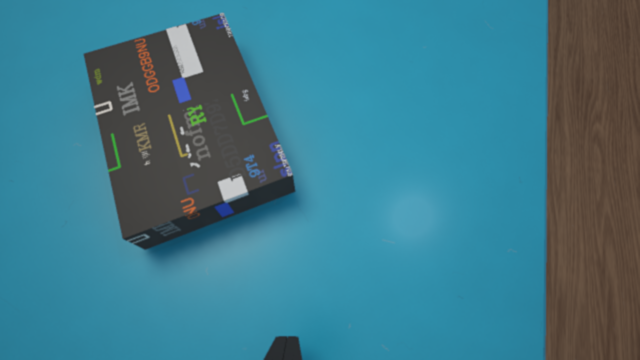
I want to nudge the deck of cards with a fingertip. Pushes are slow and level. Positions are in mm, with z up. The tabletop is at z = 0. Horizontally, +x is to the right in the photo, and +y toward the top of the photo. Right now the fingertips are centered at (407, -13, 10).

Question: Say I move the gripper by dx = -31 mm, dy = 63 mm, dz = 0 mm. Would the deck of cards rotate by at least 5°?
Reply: No

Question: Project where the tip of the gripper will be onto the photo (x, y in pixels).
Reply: (216, 178)
